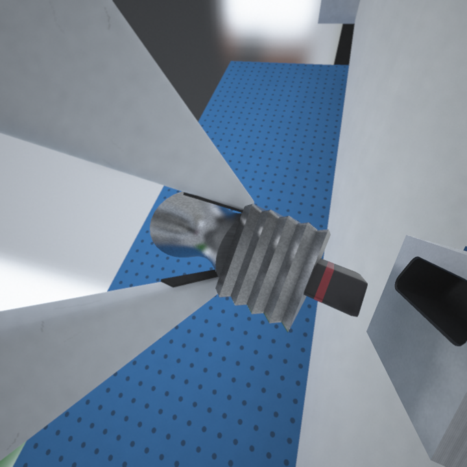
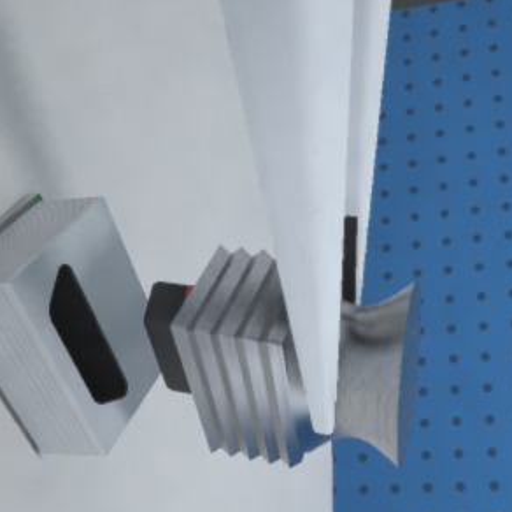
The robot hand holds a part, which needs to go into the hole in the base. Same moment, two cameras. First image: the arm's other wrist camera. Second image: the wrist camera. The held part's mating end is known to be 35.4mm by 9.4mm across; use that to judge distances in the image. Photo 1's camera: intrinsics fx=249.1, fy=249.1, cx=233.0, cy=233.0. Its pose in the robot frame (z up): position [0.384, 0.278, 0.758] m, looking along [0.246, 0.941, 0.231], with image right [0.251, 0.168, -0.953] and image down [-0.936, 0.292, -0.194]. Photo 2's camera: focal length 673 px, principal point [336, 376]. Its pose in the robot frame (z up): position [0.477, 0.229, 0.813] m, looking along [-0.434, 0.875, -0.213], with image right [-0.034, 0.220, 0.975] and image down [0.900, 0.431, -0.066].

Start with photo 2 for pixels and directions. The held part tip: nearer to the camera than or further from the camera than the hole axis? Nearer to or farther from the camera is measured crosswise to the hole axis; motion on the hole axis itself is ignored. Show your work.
Photo 2: leading end at [163, 344], hole at [87, 344]
Photo 1: leading end at [358, 290], hole at [427, 288]
Let g be the gap along the axis, d the offset away from photo 2's camera, and s the offset downward in photo 2
s ≈ 0.3 mm
In photo 2 it looks 18.1 mm out along the axis: 0.8 g + 0.6 d = 18.1
In photo 1 it looks 7.3 mm across the axis (down is positive): 0.68 d - 0.73 s = 7.3
Solving: g = 14.3 mm, d = 11.1 mm
Answer: further
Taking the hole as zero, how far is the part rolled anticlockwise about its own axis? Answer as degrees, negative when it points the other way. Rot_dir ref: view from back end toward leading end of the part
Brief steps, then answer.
Across its leading end, its midline runs from [155, 357] to [170, 333]
Matched to the hole, that would run from [155, 355] to [170, 334]
So it's rolled about 7° anticlockwise
Answer: 7
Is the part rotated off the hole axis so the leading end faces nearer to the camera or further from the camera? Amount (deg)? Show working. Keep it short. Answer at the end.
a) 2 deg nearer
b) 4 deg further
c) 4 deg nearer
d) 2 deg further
If it were straight, the part would be seen about 59° from end-on
It's seen about 63° from end-on
Its back end leans 63 - 59 = 4° further from the camera, so its leading end points nearer to the camera
Answer: c
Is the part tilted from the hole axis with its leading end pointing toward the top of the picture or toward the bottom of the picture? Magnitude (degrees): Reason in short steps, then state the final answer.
Leading end at [163, 344]
50 mm back along its center line: [353, 374]
If it were straight, that would be at [351, 341]
The difference has a component of 33.3 px toward the bottom of the picture
At about 4.24 px/mm, that's 33.3 / 4.24 = 7.9 mm
Its back end leans asin(7.9 / 50) = 9° that way, so its leading end points toward the top of the picture
Answer: 9 deg up
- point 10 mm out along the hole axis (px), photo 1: [389, 277]
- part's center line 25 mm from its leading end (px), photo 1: [285, 261]
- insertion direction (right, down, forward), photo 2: [-0.96, 0.00, 0.29]
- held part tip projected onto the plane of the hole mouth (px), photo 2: [115, 345]
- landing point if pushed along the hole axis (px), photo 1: [405, 306]
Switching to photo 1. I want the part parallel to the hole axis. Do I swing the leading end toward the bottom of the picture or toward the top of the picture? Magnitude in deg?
4 deg up
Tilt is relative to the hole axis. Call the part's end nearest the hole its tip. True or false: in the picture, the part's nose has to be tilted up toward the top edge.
True
